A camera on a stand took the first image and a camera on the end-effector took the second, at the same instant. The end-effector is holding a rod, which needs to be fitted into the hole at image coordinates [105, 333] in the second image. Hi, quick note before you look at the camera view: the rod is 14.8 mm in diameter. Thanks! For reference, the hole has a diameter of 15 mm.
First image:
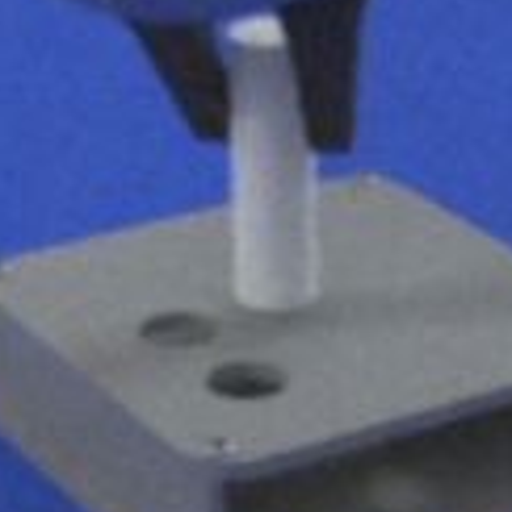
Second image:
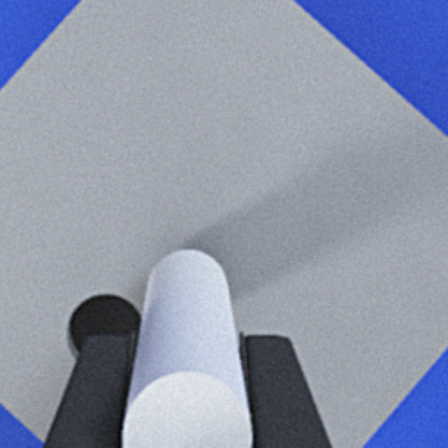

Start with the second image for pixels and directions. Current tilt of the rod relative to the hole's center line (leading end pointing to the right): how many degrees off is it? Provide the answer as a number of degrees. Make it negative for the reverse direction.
0.0

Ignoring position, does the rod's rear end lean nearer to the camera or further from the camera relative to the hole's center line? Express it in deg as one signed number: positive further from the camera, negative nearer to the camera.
0.0

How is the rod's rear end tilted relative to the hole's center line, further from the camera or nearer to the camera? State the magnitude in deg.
0.0°

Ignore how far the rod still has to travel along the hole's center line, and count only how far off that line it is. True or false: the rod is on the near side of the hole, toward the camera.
True

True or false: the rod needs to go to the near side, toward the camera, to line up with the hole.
False

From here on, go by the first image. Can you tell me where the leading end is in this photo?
(276, 293)

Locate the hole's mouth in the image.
(178, 329)

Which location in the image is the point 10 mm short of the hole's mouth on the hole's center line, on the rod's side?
(177, 279)

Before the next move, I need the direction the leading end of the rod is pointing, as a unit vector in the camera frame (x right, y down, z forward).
[0.03, 0.97, 0.24]

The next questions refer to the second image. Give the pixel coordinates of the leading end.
(187, 290)

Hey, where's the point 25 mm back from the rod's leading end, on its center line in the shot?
(187, 346)

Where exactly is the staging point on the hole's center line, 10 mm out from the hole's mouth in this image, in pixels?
(99, 356)

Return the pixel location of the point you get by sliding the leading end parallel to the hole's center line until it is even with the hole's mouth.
(187, 281)

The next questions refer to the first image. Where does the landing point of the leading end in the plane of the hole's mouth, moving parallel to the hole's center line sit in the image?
(276, 317)
